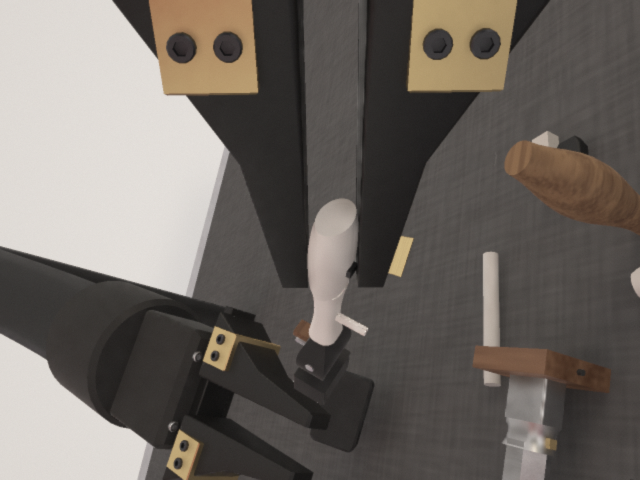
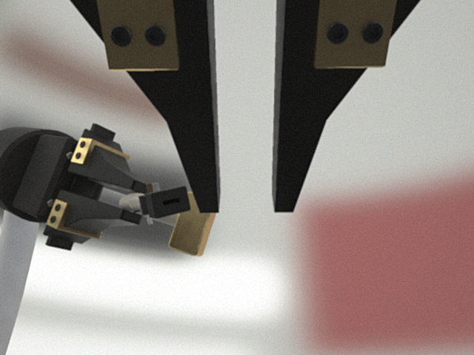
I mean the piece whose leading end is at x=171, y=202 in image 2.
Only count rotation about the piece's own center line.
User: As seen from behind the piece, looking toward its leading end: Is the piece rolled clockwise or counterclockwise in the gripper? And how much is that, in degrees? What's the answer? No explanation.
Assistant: Clockwise, 31°
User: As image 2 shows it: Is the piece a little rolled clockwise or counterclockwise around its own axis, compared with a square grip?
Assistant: Counterclockwise
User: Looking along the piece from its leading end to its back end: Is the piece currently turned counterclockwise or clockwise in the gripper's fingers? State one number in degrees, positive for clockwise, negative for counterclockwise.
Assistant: -31
